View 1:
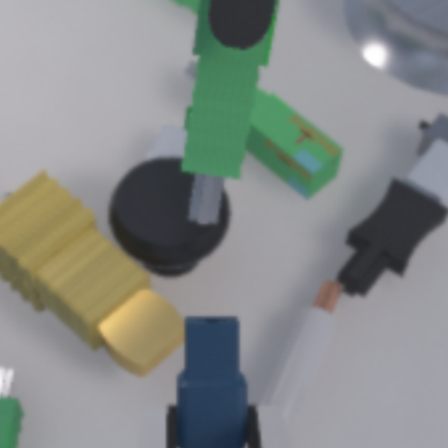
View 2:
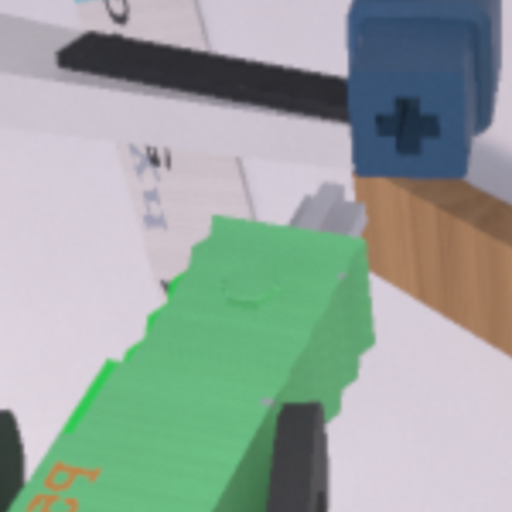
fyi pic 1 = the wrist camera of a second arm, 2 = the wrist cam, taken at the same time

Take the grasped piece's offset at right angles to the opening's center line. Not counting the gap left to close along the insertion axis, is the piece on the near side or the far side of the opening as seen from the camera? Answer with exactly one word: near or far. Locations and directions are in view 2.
near

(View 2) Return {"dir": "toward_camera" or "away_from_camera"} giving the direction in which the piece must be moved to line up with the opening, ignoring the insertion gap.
{"dir": "away_from_camera"}

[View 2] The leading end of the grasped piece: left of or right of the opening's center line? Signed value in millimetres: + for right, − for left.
-3.9

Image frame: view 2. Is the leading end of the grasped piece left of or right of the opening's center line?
left

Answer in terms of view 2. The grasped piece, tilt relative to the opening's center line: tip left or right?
right

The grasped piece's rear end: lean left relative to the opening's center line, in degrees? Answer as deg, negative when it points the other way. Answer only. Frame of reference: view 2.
10.1

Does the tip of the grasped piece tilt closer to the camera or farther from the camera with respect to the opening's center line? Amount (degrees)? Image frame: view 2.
closer, 11.9°

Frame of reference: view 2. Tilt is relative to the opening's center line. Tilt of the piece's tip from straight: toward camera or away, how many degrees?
Toward, 11.9°
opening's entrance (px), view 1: [211, 320]
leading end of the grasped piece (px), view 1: [202, 220]
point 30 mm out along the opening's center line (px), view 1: [213, 150]
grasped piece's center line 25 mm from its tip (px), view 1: [227, 70]
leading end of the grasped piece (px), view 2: [336, 207]
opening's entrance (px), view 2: [407, 125]
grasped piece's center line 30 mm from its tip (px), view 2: [187, 468]
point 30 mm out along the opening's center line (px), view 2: [366, 307]
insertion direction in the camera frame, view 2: [0.06, -0.57, 0.82]
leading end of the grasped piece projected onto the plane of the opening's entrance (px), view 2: [364, 105]
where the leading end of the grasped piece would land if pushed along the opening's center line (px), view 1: [202, 323]
